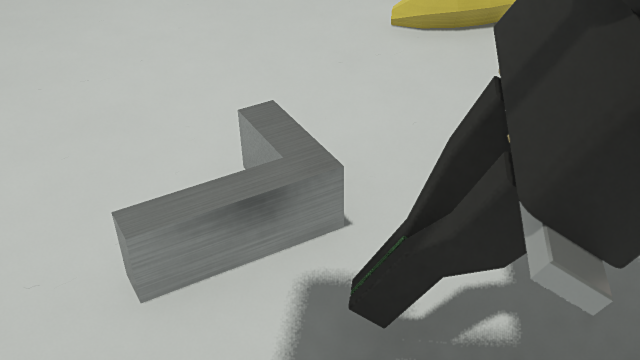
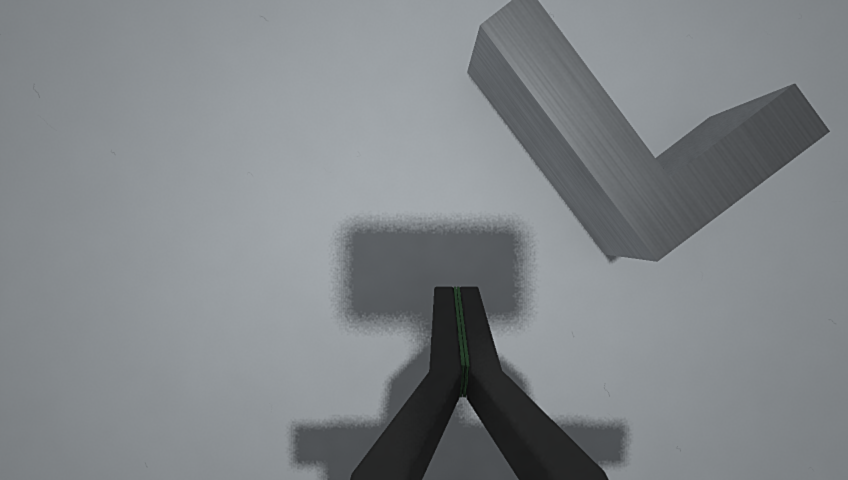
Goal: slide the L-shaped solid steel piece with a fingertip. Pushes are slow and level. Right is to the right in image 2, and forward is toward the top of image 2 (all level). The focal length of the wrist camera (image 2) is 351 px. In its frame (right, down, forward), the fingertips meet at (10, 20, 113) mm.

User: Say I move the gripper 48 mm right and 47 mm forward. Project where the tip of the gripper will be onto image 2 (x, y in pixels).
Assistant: (607, 155)

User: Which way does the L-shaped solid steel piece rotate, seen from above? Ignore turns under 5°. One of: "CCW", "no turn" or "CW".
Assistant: no turn

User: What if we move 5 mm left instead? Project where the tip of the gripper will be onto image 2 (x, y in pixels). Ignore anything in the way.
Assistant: (439, 302)
